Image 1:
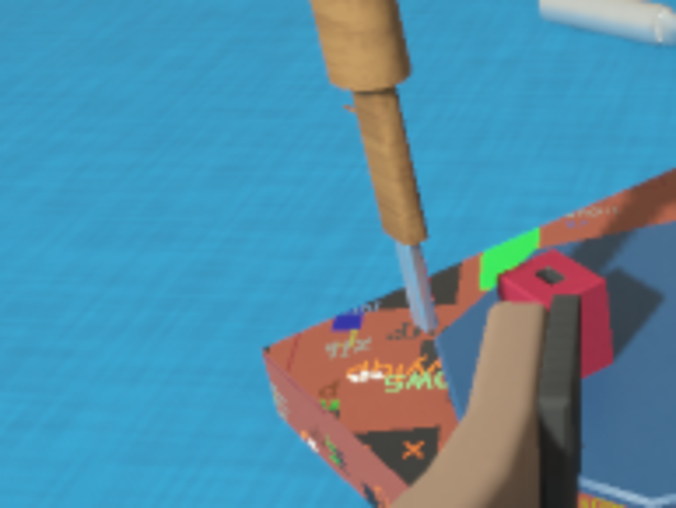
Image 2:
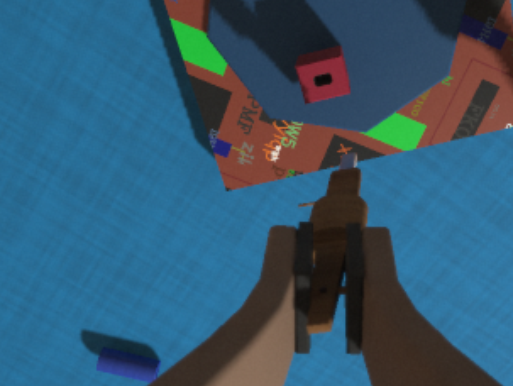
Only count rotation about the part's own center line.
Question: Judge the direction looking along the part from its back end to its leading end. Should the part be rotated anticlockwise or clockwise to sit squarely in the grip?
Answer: clockwise
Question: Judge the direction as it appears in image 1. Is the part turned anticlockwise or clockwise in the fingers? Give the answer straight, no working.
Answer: anticlockwise
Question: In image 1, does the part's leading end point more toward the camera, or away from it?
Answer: away
